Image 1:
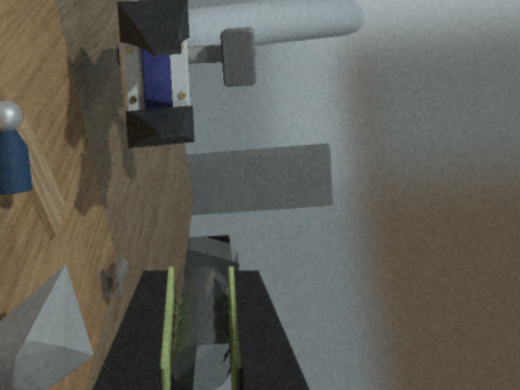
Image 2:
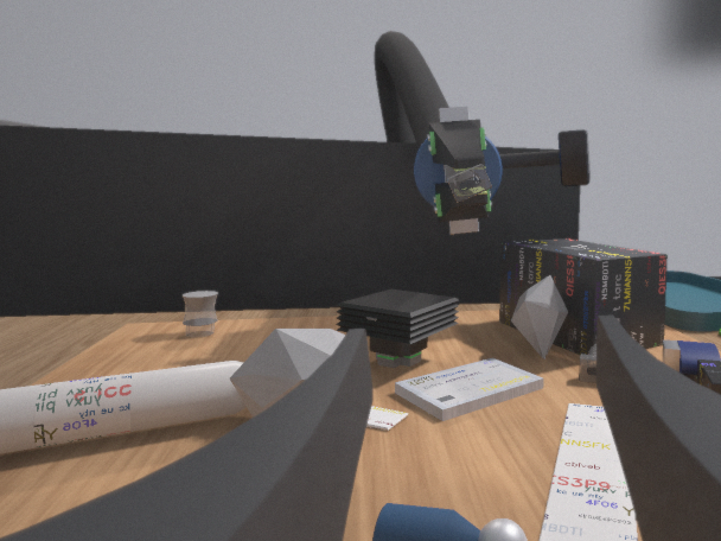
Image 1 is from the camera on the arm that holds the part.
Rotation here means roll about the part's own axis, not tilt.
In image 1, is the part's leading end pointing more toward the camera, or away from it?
Away
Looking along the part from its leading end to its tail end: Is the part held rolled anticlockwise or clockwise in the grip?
Anticlockwise
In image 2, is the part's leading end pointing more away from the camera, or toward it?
Toward
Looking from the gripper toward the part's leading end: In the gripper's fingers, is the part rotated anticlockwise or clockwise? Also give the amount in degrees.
Clockwise, 18°
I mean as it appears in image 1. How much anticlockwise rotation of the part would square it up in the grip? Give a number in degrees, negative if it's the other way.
18
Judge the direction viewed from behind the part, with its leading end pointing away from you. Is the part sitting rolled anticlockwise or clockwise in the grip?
Clockwise
